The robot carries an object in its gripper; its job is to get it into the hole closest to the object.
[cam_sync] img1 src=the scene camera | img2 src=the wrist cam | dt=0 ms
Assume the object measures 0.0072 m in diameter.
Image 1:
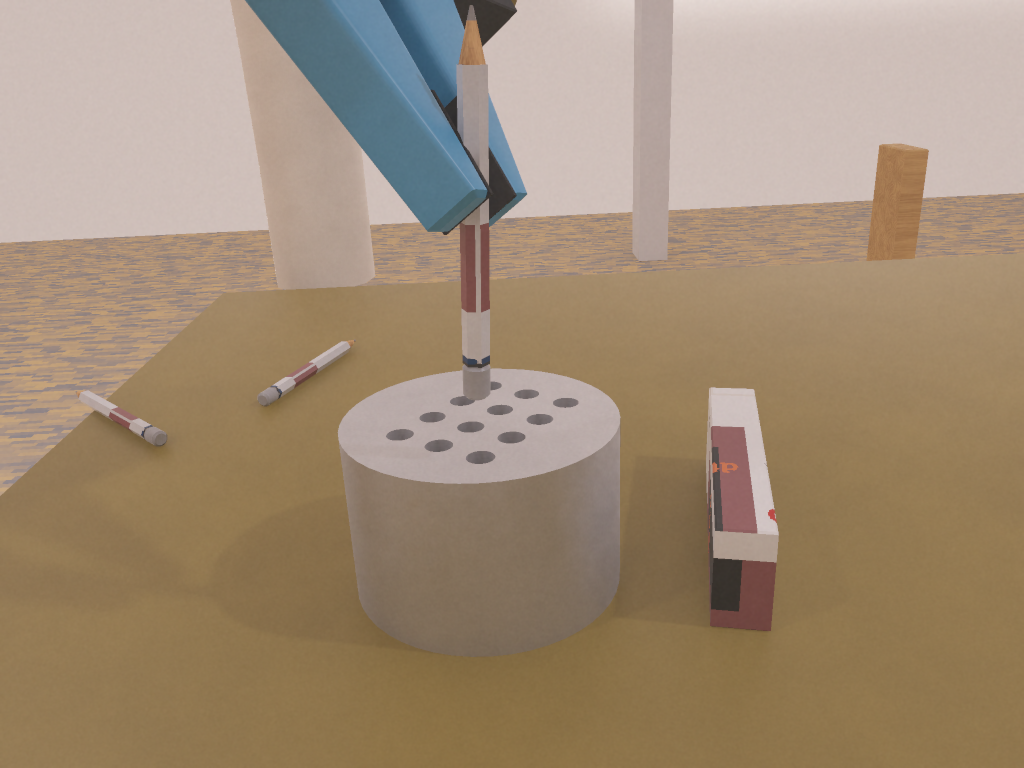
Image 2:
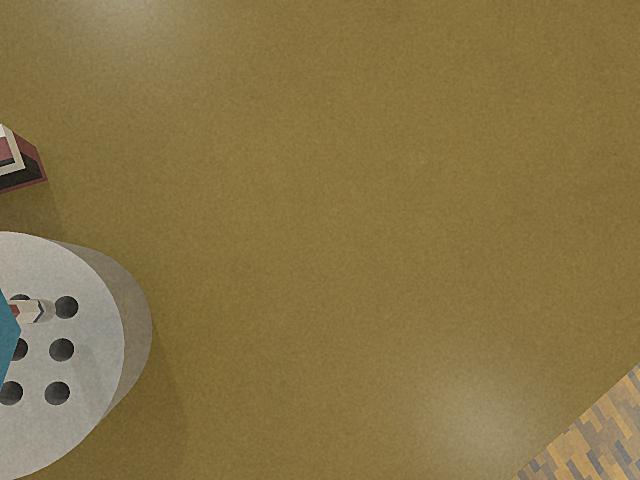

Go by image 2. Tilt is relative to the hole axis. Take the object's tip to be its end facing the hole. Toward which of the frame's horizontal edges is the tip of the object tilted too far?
Toward the bottom edge

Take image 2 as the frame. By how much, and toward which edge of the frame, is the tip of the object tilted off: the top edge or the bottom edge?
3° toward the bottom edge
